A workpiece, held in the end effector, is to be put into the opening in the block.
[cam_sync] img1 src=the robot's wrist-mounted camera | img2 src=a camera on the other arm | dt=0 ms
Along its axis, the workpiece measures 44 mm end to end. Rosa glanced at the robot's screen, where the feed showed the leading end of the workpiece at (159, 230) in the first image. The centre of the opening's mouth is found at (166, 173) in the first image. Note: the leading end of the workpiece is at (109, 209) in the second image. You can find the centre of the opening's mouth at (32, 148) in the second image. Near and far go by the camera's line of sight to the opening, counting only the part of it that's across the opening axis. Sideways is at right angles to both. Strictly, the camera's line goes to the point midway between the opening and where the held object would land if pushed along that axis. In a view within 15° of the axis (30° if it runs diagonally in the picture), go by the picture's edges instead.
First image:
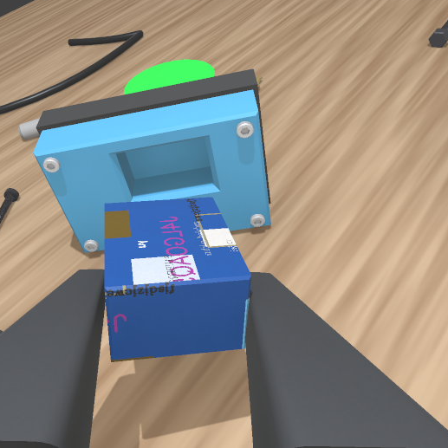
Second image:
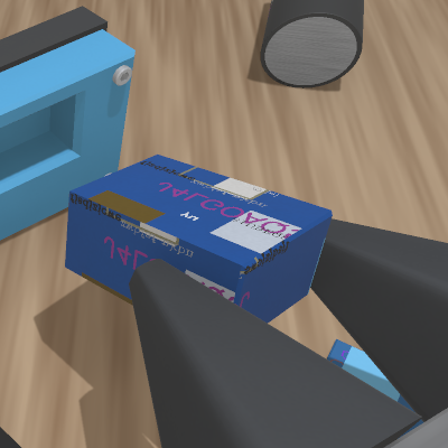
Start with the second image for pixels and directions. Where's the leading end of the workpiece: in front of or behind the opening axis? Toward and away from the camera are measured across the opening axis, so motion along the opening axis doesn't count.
In front
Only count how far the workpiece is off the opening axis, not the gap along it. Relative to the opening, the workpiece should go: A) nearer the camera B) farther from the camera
B
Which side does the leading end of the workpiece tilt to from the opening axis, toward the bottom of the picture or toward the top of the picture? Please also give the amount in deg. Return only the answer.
Down, 17 deg
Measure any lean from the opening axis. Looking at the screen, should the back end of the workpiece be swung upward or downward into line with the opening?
downward
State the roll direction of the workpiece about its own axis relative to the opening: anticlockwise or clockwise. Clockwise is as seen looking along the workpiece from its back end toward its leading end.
Clockwise
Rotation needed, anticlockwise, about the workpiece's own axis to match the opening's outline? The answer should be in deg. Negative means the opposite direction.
+13
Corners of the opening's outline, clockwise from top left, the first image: (115, 156), (204, 140), (214, 188), (132, 202)
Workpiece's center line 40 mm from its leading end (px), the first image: (177, 309)
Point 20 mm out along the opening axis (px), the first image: (165, 207)
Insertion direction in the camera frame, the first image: [0.01, -0.67, 0.74]
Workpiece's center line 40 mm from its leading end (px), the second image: (259, 273)
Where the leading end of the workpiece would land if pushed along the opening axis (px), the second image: (32, 135)
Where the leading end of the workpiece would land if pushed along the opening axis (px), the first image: (163, 162)
